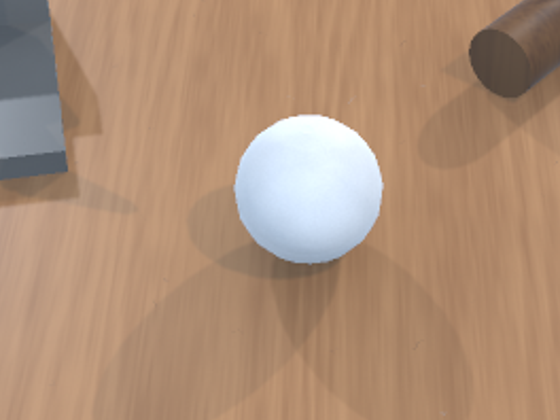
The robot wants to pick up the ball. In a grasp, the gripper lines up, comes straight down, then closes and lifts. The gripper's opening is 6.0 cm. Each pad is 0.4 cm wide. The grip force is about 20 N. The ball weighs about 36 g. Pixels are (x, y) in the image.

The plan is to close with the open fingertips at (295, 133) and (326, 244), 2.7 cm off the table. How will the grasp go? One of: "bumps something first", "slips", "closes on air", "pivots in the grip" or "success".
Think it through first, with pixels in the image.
Way in: clear.
The fingers overlap it by 2.1 cm from their tips.
Width at the pads: 4.7 cm
Once gripped, the pads press on it about 10° from head-on.
Weight: about 36 g
Center of mass: (308, 189), 0.0 cm horizontally from the middle of where it's gripped
The pads can hold that.
Answer: success
